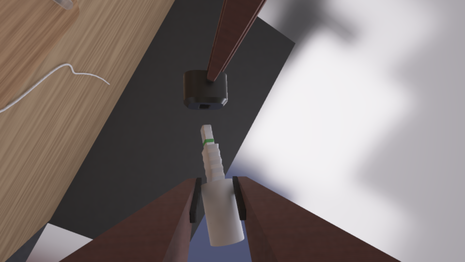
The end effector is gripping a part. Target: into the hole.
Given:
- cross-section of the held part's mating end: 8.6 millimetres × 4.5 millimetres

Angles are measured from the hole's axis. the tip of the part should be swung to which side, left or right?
right
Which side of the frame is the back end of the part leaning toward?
Right
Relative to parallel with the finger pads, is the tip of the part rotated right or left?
left
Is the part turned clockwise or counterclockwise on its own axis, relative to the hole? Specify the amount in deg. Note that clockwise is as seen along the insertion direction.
Can't tell exactly from this view: somewhere between 17 degrees clockwise and 11 degrees counterclockwise. A closer look or another angle would help.
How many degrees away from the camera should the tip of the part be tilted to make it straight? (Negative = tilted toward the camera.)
-7°
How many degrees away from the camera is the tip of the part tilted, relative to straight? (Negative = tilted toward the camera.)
7°
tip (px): (205, 127)
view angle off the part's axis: 73 degrees
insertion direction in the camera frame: [-0.04, -0.99, 0.16]
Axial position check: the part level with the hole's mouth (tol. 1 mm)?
no
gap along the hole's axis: 11.1 mm
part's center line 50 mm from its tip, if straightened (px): (208, 229)
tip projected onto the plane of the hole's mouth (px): (204, 106)
